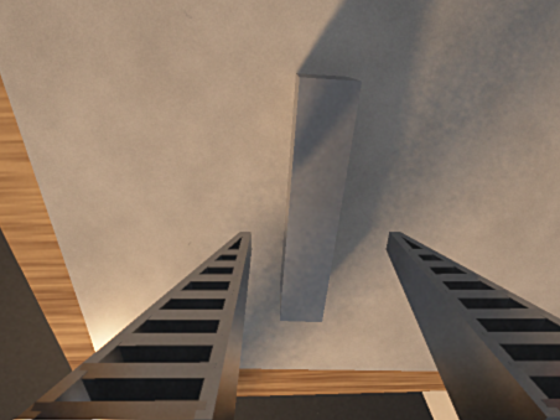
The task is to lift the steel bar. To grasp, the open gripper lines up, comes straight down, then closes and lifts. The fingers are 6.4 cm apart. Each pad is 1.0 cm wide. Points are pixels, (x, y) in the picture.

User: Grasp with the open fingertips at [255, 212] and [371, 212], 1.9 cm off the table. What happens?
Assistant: It's held firmly, and lifts cleanly.
